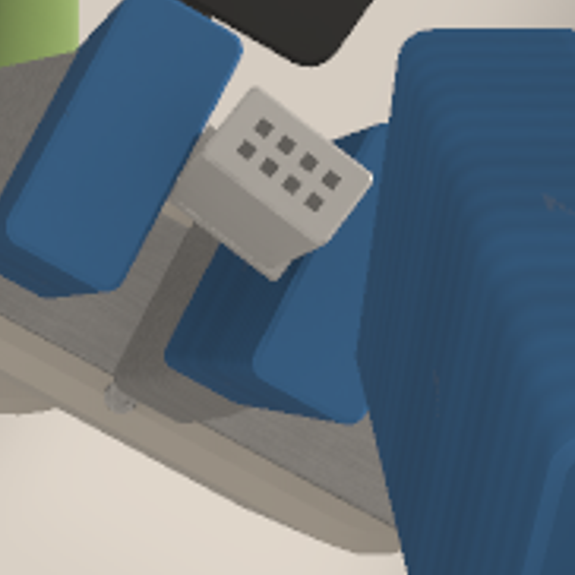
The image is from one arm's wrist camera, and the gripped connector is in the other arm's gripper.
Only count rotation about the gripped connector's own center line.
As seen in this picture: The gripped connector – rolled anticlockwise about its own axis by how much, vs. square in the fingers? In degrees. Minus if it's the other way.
-10
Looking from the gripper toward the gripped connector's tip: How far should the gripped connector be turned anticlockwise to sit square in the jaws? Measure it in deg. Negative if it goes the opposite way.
-10
